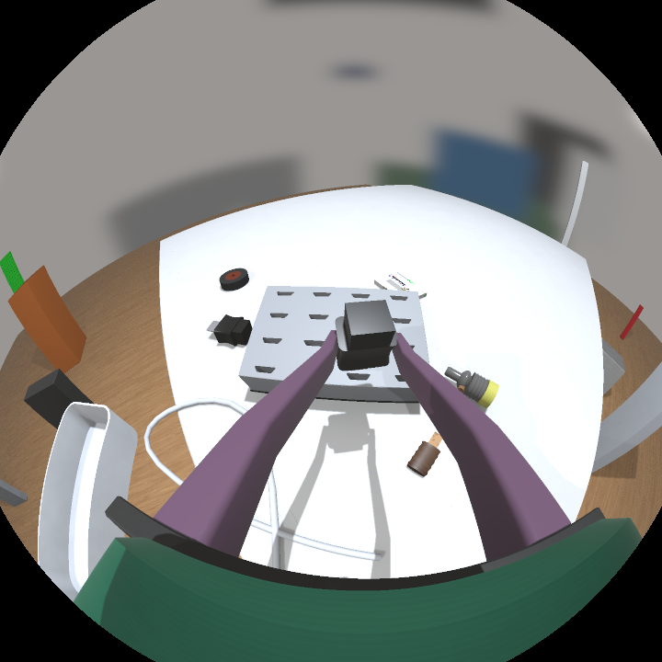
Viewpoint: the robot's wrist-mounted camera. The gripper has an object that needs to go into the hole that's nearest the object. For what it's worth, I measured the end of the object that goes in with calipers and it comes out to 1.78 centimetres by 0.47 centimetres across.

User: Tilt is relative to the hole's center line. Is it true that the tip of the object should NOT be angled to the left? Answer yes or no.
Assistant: yes
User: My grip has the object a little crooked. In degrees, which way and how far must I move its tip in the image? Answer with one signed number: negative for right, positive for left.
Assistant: -3°
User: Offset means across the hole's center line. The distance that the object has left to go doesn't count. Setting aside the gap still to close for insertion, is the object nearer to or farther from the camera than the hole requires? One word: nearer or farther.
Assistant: nearer
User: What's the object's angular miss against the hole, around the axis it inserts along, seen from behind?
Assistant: 12 degrees counterclockwise
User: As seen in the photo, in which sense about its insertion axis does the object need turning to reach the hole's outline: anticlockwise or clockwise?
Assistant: clockwise
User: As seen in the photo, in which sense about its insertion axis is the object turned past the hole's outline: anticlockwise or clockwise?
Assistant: anticlockwise
